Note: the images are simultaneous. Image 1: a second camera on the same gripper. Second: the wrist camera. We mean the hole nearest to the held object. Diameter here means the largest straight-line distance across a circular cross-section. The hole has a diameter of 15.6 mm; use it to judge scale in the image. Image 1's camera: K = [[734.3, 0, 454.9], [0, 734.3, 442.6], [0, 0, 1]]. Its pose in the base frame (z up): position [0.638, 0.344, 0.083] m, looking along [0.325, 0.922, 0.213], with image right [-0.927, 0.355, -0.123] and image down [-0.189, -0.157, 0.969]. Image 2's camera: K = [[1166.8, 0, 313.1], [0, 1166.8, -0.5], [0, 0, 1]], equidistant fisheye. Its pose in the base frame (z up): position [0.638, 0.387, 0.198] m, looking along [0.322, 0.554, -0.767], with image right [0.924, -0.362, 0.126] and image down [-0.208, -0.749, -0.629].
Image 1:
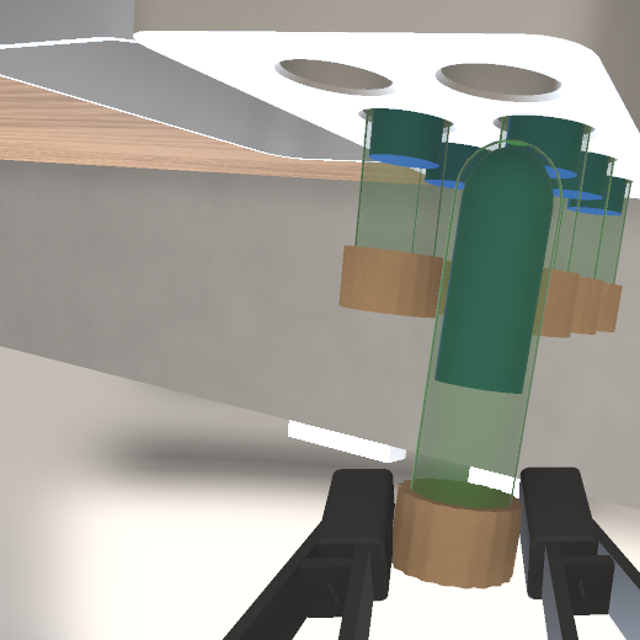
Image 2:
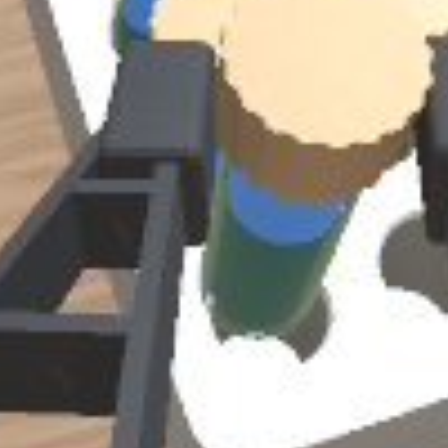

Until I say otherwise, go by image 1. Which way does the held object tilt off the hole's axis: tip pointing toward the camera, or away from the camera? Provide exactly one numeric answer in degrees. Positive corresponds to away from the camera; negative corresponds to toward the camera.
4

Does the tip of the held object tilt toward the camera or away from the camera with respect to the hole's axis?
away

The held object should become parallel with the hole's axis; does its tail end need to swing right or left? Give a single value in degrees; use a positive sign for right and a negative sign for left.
1

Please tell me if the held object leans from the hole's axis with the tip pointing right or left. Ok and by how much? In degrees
right, 1°

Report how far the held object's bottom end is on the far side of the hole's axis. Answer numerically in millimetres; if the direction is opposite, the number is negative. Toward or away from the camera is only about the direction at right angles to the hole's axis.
-1

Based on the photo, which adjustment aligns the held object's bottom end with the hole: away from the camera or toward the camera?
away
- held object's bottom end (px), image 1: (516, 142)
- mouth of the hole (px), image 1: (500, 84)
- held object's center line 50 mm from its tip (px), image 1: (457, 515)
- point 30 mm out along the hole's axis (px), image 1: (470, 318)
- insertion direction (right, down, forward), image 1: [0.12, -0.97, -0.21]
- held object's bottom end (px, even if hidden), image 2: (251, 300)
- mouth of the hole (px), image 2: (270, 314)
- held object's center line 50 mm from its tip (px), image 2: (314, 97)
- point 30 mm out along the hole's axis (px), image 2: (296, 203)
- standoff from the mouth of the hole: 7 mm
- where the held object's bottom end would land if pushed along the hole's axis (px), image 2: (247, 322)
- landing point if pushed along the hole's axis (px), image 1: (524, 84)

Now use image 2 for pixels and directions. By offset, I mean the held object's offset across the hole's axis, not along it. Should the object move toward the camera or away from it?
away

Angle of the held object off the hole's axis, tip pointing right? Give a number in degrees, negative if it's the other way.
-2

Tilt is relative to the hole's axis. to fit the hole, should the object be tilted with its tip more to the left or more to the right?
right
